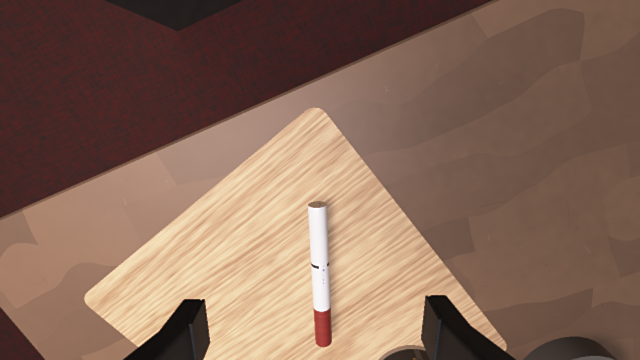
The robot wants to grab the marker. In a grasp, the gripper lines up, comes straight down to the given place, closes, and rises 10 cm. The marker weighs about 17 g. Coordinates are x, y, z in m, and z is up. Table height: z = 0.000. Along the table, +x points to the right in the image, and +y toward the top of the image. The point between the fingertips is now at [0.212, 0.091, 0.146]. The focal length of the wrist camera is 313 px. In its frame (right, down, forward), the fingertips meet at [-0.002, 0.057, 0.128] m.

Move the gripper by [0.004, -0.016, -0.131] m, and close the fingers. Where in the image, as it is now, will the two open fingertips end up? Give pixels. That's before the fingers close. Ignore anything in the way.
[266, 223] and [373, 222]

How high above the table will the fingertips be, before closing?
0.015 m

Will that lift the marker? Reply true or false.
false
